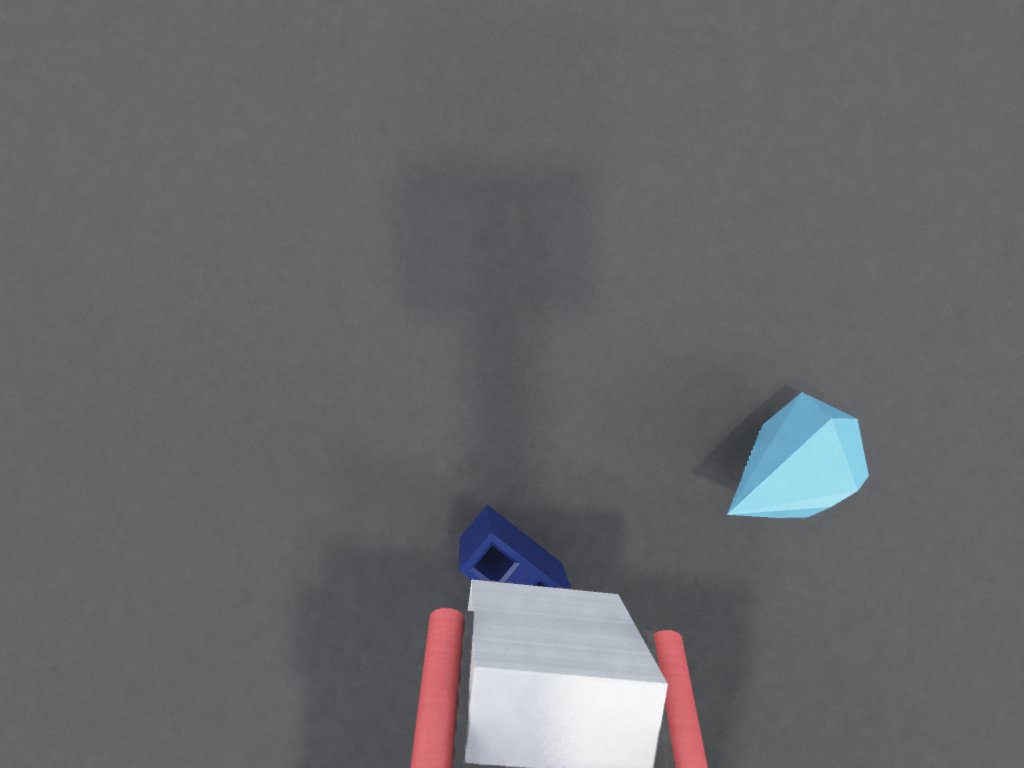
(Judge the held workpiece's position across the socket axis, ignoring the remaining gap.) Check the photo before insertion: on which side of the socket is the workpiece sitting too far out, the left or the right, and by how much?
The right, 2.4 mm
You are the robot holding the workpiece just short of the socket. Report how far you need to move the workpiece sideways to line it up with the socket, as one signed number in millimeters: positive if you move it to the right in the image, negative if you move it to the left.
-2.4 mm
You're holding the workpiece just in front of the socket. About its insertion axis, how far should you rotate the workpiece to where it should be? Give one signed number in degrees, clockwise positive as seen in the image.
+32°
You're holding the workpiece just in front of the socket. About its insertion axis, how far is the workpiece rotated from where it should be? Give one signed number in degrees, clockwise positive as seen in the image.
-32°
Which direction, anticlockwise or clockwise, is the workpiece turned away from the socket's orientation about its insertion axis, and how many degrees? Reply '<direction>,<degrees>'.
anticlockwise,32
